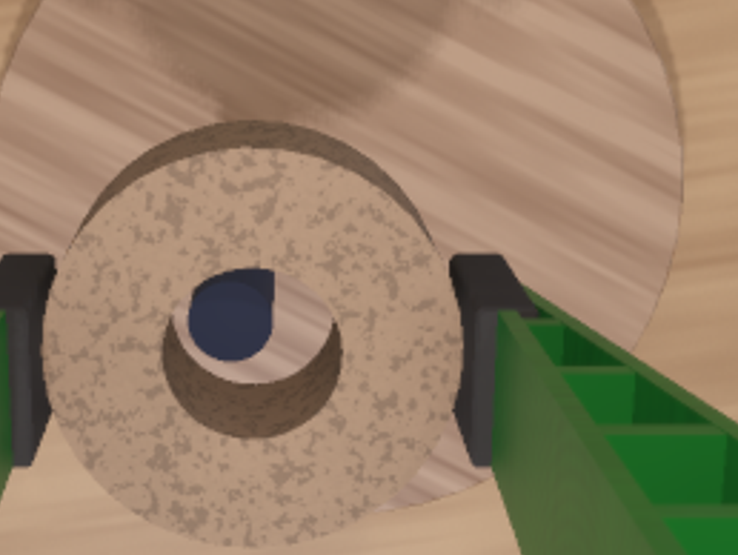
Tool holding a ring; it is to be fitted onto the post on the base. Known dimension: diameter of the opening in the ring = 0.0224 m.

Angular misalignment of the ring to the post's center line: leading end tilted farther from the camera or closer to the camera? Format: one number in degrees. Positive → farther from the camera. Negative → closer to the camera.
3.1
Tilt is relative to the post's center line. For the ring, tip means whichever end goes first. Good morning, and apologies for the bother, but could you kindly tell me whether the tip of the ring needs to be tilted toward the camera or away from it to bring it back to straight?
Toward
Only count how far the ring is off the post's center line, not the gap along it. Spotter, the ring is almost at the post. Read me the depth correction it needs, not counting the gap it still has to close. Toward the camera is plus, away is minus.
-3.1 mm
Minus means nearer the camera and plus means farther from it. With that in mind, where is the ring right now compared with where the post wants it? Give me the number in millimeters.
-3.1 mm
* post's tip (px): (230, 322)
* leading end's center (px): (253, 307)
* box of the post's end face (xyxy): [187, 281, 272, 361]
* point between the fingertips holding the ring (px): (252, 325)
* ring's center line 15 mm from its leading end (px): (252, 342)
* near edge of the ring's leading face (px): (272, 120)
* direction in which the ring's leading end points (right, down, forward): [0.00, -0.24, 0.97]
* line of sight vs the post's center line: 21.0°
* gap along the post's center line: 1.6 mm
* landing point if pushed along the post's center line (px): (253, 303)
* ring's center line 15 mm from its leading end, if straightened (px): (249, 348)
